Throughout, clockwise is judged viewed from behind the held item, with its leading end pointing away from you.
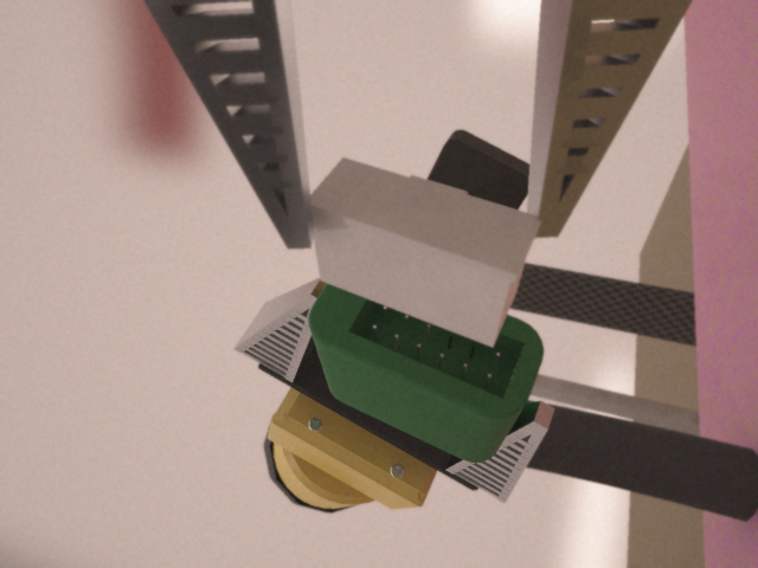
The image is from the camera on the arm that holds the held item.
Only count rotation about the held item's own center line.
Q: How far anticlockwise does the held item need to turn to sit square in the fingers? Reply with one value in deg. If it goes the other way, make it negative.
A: 28

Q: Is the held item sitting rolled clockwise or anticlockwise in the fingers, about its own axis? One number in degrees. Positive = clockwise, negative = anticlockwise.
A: 28
